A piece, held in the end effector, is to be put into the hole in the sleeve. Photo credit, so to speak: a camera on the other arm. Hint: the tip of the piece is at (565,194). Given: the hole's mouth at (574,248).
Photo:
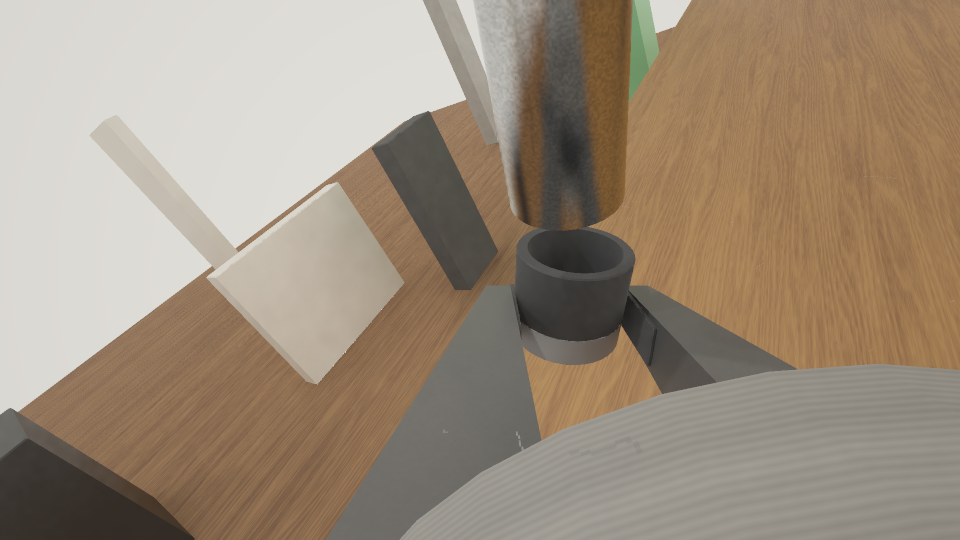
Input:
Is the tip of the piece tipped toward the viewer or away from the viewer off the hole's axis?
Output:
Away
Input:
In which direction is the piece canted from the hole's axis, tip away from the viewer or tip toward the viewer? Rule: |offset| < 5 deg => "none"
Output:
Away
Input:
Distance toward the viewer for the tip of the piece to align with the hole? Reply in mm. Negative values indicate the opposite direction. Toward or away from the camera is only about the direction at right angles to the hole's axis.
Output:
-23.1
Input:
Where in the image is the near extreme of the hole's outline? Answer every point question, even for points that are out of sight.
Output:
(572,272)
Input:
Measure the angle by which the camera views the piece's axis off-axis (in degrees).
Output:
56
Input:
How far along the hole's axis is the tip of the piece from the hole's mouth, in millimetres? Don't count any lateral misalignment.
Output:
23.5 mm
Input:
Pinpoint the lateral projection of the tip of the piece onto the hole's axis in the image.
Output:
(586,162)
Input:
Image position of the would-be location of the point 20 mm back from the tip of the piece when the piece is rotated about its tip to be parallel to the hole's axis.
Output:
(577,83)
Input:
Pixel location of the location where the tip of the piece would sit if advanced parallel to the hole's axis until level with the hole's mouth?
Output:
(554,294)
